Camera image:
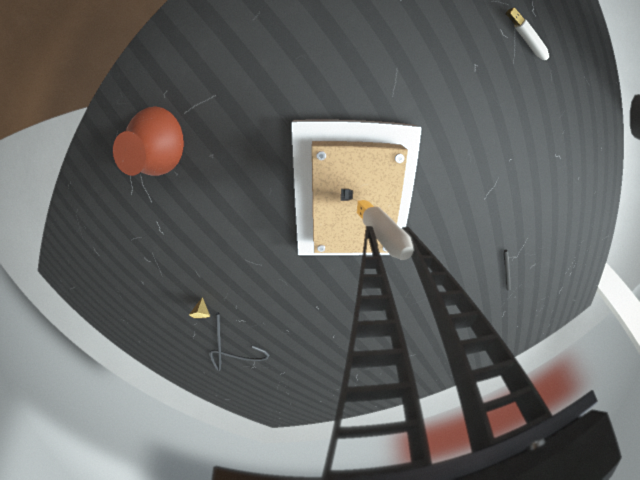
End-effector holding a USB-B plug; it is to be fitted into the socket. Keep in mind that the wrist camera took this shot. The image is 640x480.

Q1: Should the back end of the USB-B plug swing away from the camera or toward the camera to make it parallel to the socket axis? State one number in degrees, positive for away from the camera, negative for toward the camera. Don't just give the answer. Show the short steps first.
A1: Tip at (362, 205)
30 mm back along its center line: (387, 232)
If it were straight, that would be at (371, 233)
The difference has a component of 5.0 px away from the camera
At about 1.67 px/mm, that's 5.0 / 1.67 = 3.0 mm
Its back end leans asin(3.0 / 30) = 6° that way, so its tip points toward the camera
So: -6
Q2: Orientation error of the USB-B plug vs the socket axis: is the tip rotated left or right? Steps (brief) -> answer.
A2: Tip at (362, 205)
30 mm back along its center line: (387, 232)
If it were straight, that would be at (371, 233)
The difference has a component of 16.3 px right
At about 2.01 px/mm, that's 16.3 / 2.01 = 8.1 mm
Its back end leans asin(8.1 / 30) = 16° that way, so its tip points left
So: Left
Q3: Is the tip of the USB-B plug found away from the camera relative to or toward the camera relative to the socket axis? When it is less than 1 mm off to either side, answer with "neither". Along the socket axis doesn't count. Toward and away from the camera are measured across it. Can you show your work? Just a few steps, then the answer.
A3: Tip at (362, 205), socket at (346, 194)
Gap along the axis ≈ 9.0 mm
Pushed straight in, it lands at (360, 199)
Its miss has a component of 8.2 px away from the camera
Scale that way ≈ 1.46 px/mm
Offset = 8.2 / 1.46 = 5.6 mm
So: Away
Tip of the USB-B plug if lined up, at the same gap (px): (348, 201)
